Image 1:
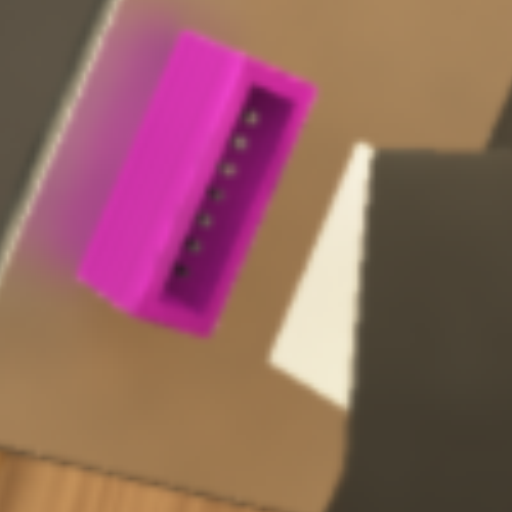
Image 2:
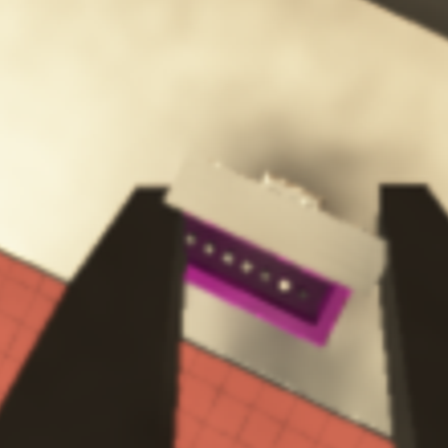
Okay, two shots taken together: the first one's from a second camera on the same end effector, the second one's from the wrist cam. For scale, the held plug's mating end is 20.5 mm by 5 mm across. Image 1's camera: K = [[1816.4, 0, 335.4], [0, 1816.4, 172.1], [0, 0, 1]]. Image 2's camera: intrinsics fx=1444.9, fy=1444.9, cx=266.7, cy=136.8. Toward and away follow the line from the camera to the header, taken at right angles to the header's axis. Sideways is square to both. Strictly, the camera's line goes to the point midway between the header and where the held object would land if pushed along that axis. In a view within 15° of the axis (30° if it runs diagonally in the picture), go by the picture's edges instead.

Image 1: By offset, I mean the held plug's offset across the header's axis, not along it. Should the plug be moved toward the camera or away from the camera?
toward the camera

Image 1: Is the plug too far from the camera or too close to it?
Too far from the camera, by 7.7 mm.

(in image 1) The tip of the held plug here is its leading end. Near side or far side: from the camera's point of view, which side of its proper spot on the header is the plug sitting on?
Far side

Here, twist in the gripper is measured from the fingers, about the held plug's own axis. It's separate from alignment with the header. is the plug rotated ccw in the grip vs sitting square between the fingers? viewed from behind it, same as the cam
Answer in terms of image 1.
no
